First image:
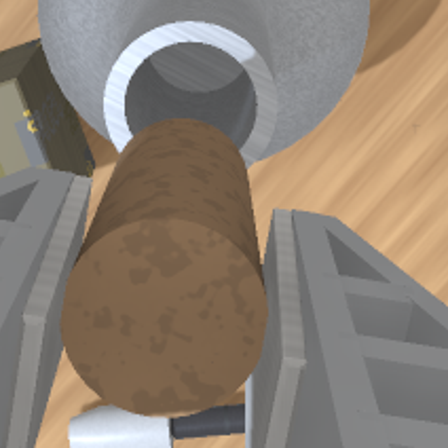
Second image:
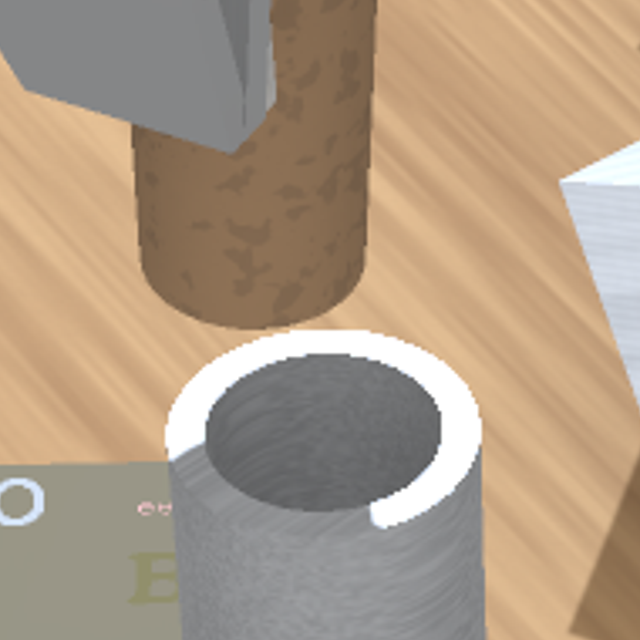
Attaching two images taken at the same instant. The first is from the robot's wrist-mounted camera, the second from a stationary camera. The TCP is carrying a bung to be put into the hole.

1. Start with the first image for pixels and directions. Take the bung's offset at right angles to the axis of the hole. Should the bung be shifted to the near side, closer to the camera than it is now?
Yes

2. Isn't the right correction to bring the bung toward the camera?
Yes

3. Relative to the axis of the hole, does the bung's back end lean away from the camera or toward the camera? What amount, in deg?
Toward, 3°
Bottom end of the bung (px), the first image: (180, 184)
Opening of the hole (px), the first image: (190, 106)
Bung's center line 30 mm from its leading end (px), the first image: (167, 288)
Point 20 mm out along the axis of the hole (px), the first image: (183, 158)
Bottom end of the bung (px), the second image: (253, 254)
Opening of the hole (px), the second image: (323, 431)
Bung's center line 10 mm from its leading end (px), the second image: (251, 148)
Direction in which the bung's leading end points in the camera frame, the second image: [-0.07, 0.69, 0.72]
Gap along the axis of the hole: 15.3 mm
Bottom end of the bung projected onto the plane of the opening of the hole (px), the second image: (263, 412)
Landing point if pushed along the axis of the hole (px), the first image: (186, 142)
